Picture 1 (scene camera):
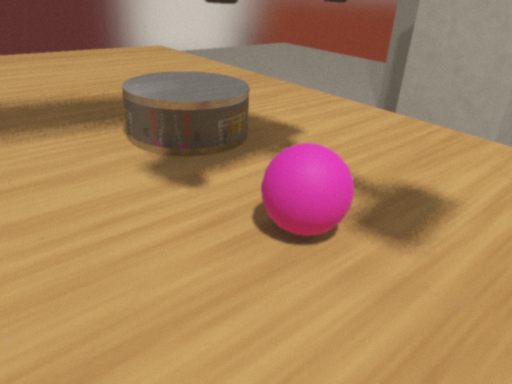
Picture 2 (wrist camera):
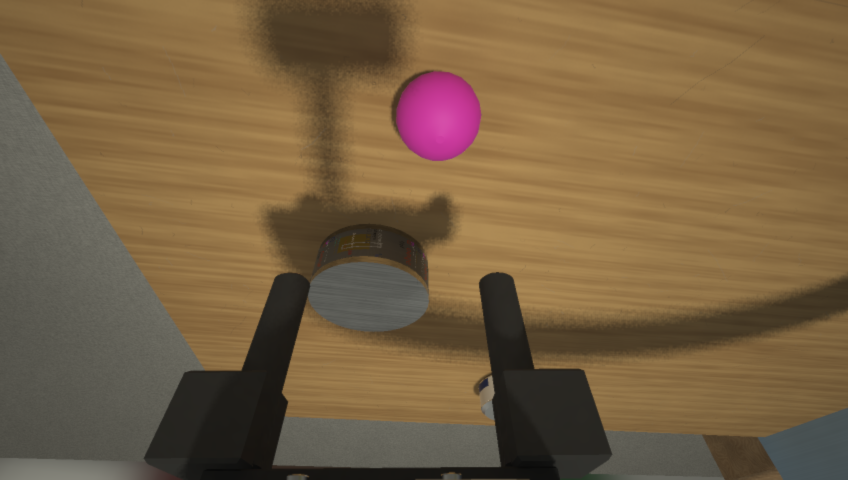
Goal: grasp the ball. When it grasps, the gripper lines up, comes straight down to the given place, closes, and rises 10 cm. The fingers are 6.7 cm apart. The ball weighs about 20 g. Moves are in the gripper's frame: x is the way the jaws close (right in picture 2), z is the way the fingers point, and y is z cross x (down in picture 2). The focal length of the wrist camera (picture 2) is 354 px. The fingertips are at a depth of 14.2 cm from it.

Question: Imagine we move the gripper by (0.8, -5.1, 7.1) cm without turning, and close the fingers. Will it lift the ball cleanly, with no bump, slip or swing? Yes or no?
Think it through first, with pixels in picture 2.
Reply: Open fingertips: (337, 80) and (490, 80)
Their height above the table: 2.2 cm
Way in: clear.
The fingers overlap it by 1.4 cm from their tips.
They only catch its edge, so the first finger pushes it aside.
Answer: No

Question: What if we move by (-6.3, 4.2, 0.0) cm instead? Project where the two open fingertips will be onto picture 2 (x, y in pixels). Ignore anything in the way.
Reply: (198, 334) and (338, 333)

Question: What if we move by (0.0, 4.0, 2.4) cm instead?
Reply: (337, 291) and (464, 291)

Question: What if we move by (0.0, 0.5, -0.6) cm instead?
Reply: (310, 300) and (478, 299)

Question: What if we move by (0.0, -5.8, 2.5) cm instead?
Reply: (287, 111) and (490, 111)

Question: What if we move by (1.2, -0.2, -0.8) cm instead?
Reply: (336, 294) and (512, 293)

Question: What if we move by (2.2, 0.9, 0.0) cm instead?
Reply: (368, 293) and (528, 293)

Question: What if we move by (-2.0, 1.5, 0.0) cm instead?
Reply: (271, 301) and (428, 301)

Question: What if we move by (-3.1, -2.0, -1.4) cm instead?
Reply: (195, 276) and (397, 276)
